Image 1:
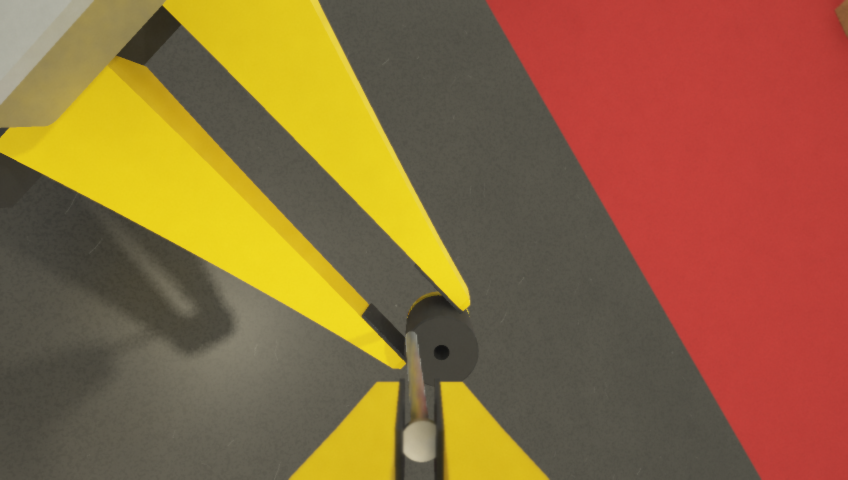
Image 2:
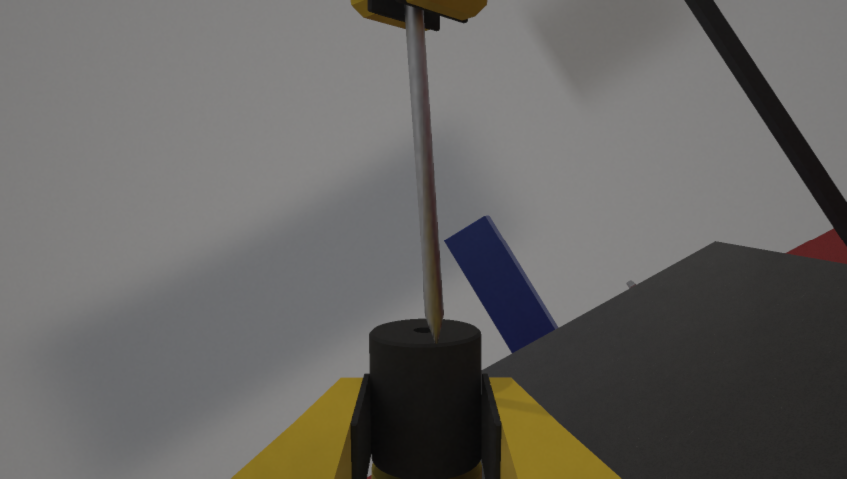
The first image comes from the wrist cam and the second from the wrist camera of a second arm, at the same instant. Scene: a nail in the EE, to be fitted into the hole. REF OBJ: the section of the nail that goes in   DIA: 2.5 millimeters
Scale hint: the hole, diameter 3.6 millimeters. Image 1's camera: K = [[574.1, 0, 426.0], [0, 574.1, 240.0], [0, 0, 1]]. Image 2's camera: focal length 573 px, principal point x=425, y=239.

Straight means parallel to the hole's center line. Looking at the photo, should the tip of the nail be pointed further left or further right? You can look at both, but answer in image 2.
It should be pointed further left.
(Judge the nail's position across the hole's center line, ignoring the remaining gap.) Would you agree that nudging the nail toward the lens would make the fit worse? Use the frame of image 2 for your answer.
Yes
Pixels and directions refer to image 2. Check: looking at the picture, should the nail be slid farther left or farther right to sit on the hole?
Farther left
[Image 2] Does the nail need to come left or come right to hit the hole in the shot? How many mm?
Left, 1.6 mm
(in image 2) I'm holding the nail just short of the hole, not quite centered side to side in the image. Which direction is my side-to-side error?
Rightward.
